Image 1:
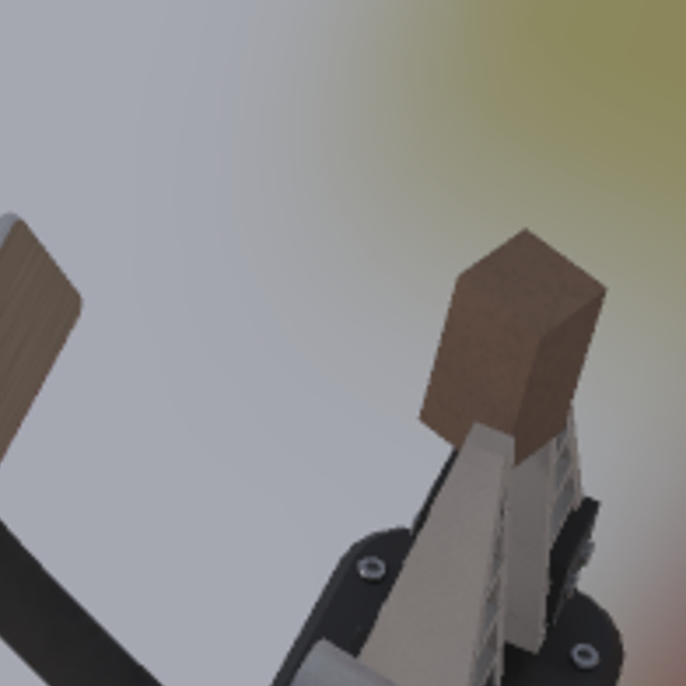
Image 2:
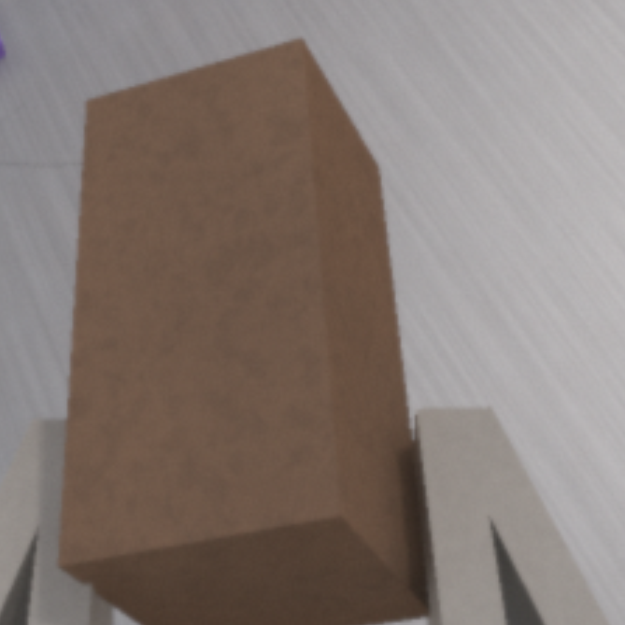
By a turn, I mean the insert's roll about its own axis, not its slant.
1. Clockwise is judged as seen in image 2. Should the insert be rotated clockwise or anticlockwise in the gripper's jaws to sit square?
Clockwise
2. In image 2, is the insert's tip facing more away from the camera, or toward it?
Away
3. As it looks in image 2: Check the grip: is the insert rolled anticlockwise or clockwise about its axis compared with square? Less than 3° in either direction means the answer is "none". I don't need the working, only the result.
Anticlockwise
